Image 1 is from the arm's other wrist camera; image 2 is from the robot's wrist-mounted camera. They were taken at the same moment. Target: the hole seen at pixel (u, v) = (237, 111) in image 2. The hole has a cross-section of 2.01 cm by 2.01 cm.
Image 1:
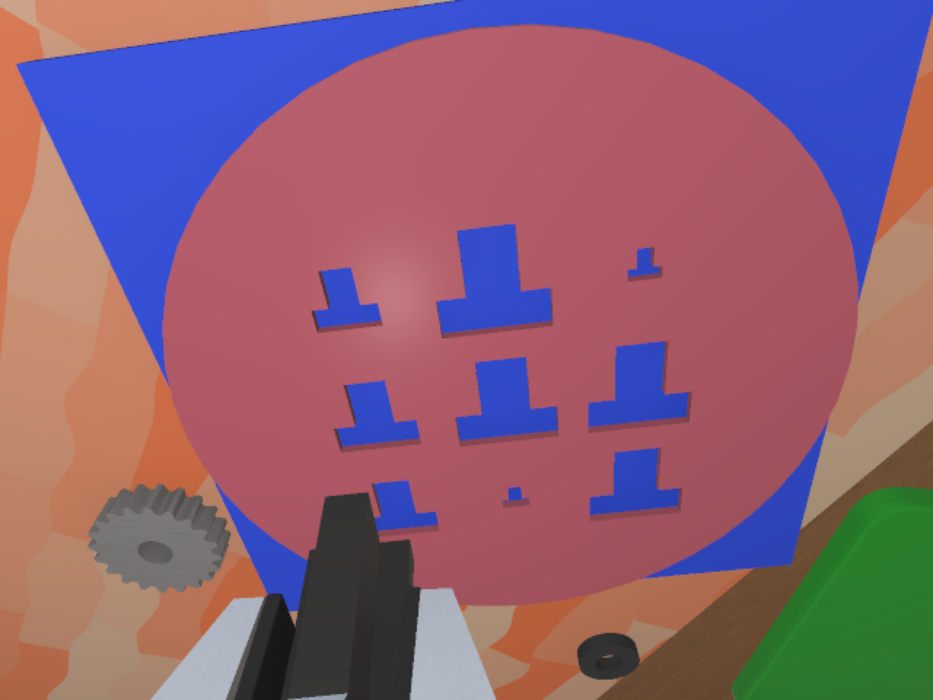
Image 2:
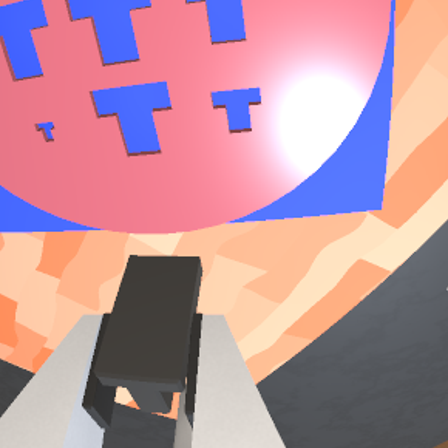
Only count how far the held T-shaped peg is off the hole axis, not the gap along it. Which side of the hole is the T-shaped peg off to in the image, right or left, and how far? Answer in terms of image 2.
Left, 15.2 mm
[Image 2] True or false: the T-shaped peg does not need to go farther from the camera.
True
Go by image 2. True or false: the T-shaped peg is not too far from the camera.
False
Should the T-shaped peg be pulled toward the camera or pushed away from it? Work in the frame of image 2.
pulled
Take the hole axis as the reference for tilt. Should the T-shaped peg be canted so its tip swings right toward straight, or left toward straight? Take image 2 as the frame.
Left
